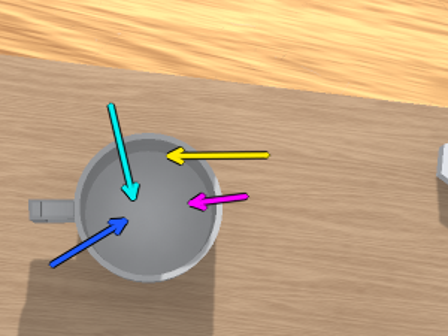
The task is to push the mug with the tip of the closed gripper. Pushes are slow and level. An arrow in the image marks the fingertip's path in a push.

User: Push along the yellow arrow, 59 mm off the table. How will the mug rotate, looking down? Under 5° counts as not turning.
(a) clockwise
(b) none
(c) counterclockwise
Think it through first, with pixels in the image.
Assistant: The push goes from (266, 155) to (169, 155).
In the image, it goes mostly left.
The center of mass is at (139, 211).
The push's line passes above the center of mass.
Pushing left, above the center of mass, turns it counterclockwise.
Answer: c
